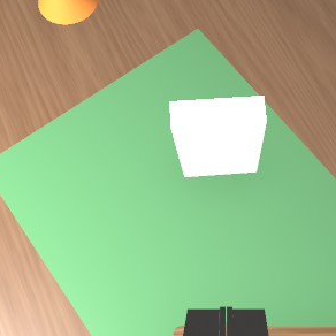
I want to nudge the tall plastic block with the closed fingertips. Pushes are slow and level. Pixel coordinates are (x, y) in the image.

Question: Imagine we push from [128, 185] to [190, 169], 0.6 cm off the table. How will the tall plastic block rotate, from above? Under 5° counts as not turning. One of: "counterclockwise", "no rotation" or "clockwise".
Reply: no rotation
